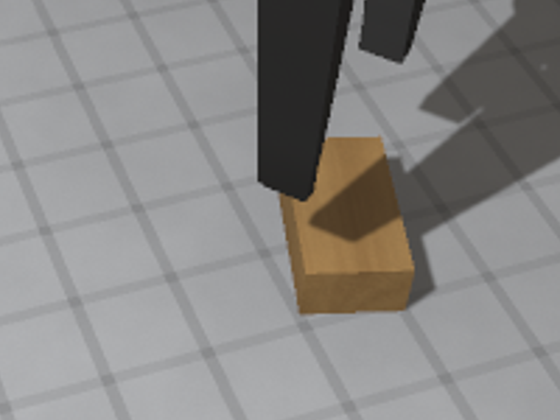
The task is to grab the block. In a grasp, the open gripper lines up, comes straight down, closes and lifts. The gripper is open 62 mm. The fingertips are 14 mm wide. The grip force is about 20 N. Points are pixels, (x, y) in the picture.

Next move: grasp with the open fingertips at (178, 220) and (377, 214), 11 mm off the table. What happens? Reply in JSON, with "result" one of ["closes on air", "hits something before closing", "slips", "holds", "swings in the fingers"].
{"result": "hits something before closing"}
